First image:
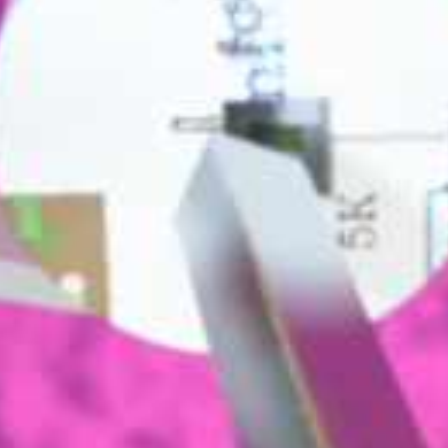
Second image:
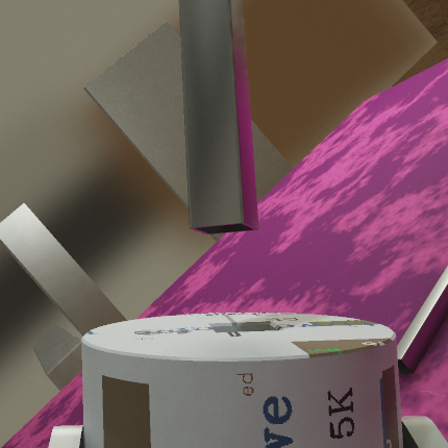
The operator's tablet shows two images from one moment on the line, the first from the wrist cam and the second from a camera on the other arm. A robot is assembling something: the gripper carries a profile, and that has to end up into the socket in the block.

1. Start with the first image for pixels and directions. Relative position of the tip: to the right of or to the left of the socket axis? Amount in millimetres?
left, 4 mm
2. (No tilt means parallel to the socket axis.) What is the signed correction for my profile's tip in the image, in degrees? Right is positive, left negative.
7.8°
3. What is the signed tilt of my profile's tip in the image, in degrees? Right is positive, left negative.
-7.8°
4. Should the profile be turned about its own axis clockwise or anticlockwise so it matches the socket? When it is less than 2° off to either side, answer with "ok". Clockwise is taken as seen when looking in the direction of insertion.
anticlockwise
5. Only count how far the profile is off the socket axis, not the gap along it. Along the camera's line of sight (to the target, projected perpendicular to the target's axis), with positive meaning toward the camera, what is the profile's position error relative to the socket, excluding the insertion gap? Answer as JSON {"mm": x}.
{"mm": 3}
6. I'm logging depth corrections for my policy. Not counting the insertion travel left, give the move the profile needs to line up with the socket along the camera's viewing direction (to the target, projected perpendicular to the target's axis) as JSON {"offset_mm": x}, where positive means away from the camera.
{"offset_mm": 3}
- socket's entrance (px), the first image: (275, 150)
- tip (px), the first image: (237, 192)
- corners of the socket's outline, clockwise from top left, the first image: (220, 102), (328, 99), (329, 197), (223, 200)
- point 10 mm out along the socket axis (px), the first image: (278, 190)
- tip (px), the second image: (224, 229)
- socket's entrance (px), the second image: (245, 326)
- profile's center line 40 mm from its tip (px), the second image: (212, 19)
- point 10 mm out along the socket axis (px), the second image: (242, 270)
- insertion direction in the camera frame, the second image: [0.03, 1.00, -0.08]
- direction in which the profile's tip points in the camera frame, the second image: [0.03, 0.98, -0.22]
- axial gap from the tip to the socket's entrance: 18 mm
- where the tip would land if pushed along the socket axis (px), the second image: (229, 330)
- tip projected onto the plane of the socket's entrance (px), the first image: (235, 121)
